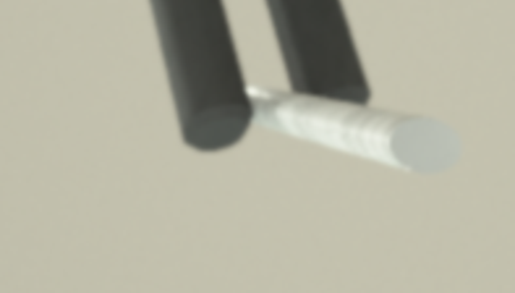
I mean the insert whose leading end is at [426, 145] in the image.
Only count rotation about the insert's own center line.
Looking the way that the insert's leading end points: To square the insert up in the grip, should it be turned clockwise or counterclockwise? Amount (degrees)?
17° clockwise
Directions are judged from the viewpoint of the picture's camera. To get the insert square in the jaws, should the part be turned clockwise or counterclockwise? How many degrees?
17° counterclockwise
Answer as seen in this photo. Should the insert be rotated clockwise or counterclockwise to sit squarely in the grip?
Counterclockwise
